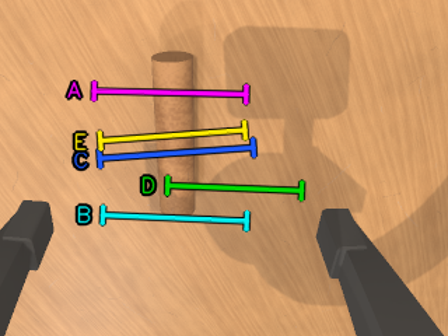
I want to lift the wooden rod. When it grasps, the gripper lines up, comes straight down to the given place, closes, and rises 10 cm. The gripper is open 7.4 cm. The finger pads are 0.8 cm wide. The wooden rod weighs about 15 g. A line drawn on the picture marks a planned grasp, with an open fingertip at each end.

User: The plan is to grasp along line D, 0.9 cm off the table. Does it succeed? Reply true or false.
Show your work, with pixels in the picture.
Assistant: Open fingertips: [167, 185] and [301, 190]
Way in: a finger hits the wooden rod at [165, 186].
Answer: false
